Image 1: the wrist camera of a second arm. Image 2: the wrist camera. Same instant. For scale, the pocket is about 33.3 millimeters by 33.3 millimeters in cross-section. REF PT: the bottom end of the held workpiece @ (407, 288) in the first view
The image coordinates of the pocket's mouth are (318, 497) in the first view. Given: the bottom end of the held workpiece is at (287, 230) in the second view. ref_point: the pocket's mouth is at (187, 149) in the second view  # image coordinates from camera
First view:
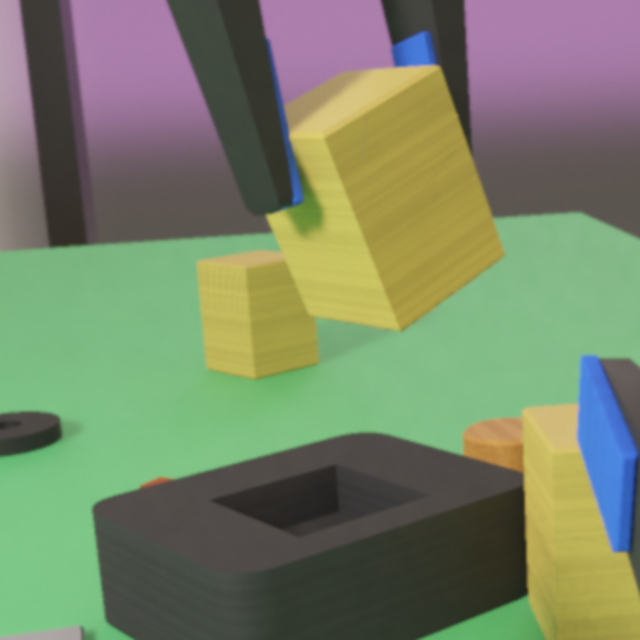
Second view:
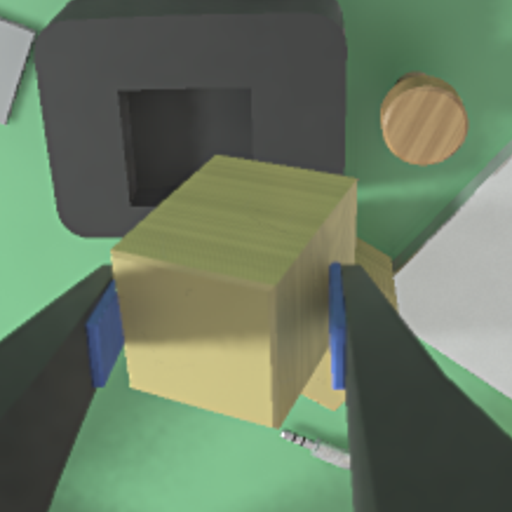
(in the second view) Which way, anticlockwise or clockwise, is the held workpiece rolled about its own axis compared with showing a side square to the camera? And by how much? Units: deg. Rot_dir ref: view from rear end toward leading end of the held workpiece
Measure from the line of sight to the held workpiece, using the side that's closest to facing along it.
anticlockwise, 34°
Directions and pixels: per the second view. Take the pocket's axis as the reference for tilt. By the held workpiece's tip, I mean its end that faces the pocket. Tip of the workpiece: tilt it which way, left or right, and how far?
21° to the left
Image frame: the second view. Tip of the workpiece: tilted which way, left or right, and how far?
21° to the right
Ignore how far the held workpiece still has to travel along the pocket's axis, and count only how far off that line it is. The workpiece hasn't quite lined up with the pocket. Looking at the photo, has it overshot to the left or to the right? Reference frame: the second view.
It has overshot to the right.
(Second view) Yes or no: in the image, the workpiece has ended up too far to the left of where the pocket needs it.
No
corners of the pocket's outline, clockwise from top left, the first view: (208, 500), (335, 464), (431, 495), (299, 537)
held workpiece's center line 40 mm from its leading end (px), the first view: (338, 113)
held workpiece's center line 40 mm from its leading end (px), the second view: (201, 335)
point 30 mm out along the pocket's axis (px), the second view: (171, 206)
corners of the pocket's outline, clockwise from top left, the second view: (117, 90), (250, 87), (254, 206), (130, 207)
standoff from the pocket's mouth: 40.1 mm
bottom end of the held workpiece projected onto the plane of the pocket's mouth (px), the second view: (290, 150)
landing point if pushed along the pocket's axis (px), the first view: (417, 469)
